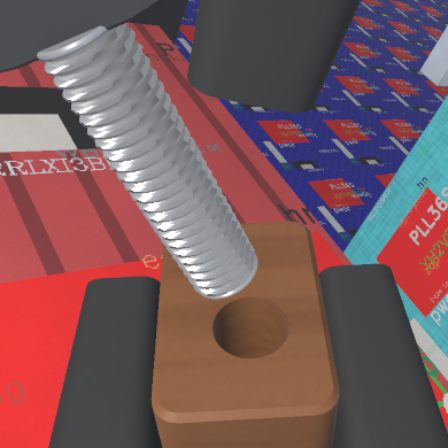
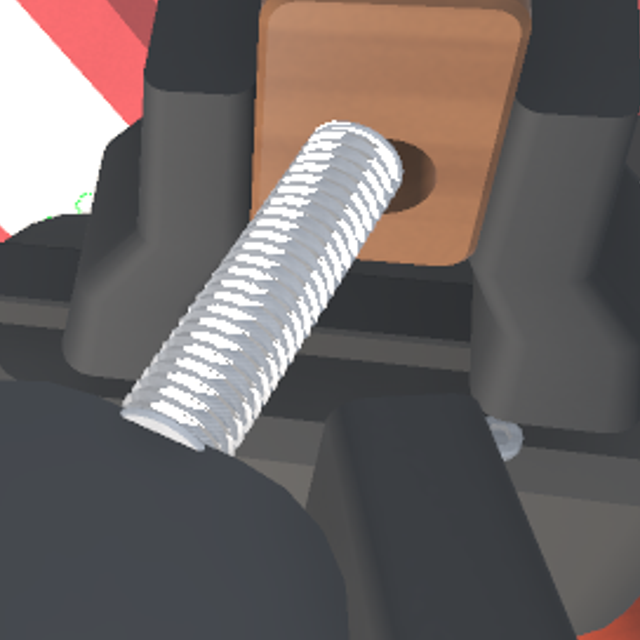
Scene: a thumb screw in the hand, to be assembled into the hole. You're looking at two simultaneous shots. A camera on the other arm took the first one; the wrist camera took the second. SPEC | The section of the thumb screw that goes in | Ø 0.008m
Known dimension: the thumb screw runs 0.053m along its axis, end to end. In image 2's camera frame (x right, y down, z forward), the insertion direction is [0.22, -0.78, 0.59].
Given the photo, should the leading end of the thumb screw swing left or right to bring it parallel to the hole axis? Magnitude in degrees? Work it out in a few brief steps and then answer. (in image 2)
Leading end at (355, 160)
30 mm back along its center line: (166, 445)
If it were straight, that would be at (326, 493)
The difference has a component of 164.0 px left
At about 15.96 px/mm, that's 164.0 / 15.96 = 10.3 mm
Its rear end leans asin(10.3 / 30) = 20° that way, so its leading end points right
=> Left, 20°
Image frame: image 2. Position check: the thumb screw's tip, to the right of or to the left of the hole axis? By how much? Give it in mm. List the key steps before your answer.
Leading end at (355, 160), hole at (382, 177)
Gap along the axis ≈ 3.5 mm
Pushed straight in, it lands at (358, 129)
Its miss has a component of 27.7 px left
Scale that way ≈ 13.0 px/mm
Offset = 27.7 / 13.0 = 2.1 mm
=> Left, 2.1 mm
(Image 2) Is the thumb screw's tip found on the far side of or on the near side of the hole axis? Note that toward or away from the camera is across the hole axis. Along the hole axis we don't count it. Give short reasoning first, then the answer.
Image 2: leading end at (355, 160), hole at (382, 177)
Image 1: leading end at (226, 272), hole at (250, 326)
Let g be the gap along the axis, d the offset away from image 2's camera, and s the offset to the right in image 2
s ≈ -2.1 mm
In image 2 it looks -1.2 mm out along the axis: 0.7 g + 0.72 d + 0.01 s = -1.2
In image 1 it looks 6.0 mm out along the axis: 0.61 g - 0.79 d + 0.05 s = 6.0
Solving: g = 3.5 mm, d = -5.0 mm
=> Near side
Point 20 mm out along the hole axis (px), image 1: (245, 183)
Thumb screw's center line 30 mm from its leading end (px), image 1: (79, 34)
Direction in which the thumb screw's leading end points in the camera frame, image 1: [0.37, 0.67, 0.64]
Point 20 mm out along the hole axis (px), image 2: (369, 373)
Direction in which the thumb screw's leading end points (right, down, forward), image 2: [0.54, -0.69, 0.49]
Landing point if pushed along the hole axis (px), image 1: (228, 293)
